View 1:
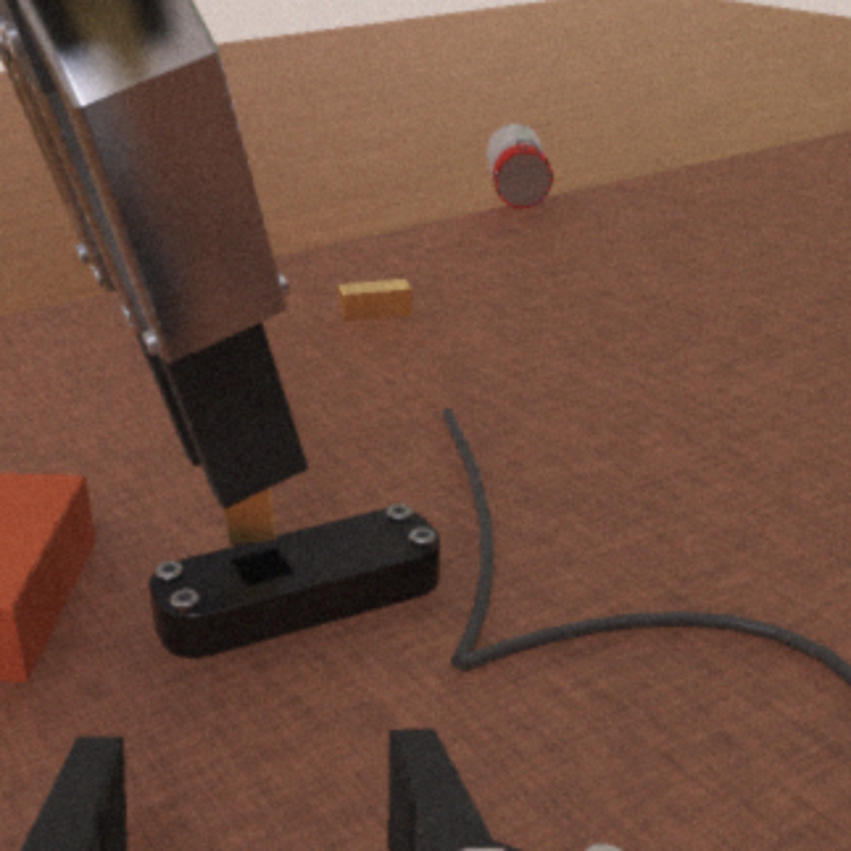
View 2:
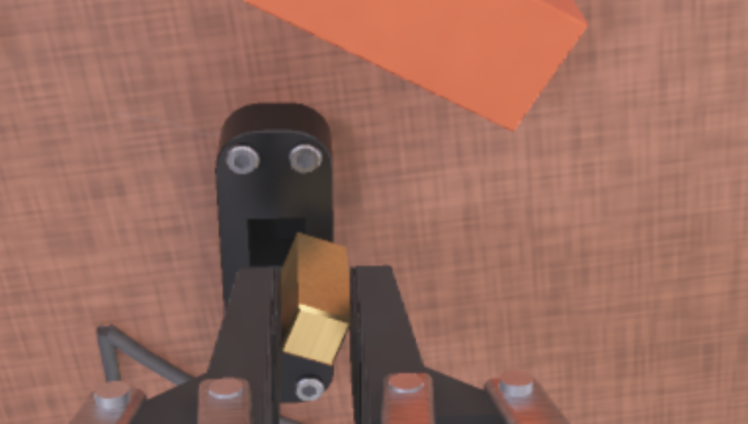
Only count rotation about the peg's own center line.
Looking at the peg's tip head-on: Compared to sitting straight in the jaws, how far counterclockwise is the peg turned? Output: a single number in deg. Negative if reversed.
21
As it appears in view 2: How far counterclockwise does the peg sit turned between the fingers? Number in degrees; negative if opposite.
-21
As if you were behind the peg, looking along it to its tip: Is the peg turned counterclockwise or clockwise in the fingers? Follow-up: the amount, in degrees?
Clockwise, 21 degrees
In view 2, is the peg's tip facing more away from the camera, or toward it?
Away
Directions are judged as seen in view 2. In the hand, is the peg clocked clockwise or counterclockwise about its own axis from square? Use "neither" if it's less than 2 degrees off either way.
Clockwise
